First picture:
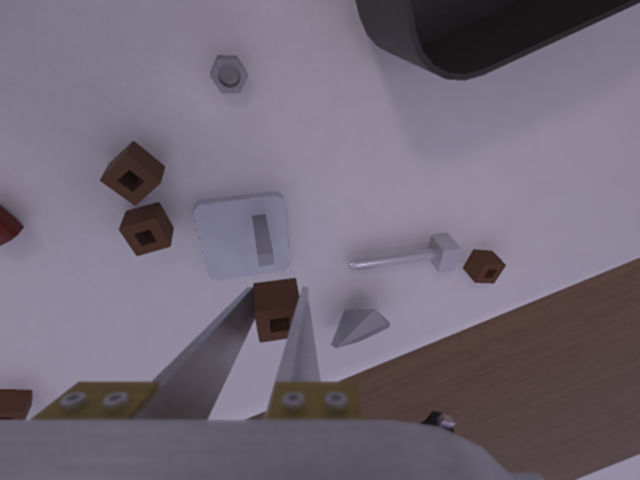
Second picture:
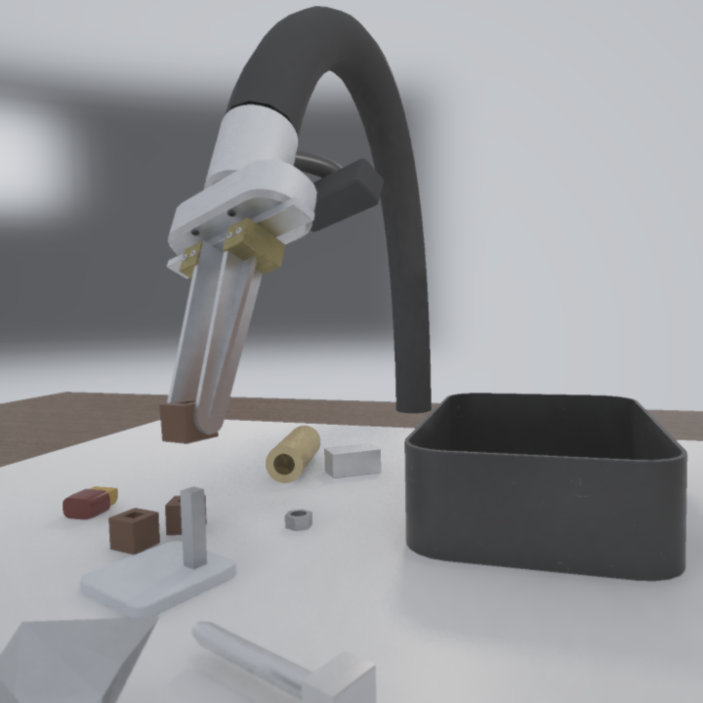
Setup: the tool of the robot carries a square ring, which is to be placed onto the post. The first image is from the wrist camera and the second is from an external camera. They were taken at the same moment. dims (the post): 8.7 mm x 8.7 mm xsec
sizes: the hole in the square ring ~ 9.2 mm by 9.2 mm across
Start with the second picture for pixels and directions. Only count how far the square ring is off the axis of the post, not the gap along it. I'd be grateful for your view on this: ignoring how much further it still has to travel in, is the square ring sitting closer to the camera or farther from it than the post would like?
closer
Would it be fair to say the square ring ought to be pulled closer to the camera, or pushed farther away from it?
pushed
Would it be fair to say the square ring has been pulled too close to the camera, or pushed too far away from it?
pulled
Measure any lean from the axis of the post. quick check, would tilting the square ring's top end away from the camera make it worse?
yes
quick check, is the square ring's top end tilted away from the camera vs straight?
yes
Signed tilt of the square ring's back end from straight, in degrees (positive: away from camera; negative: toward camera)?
+2°
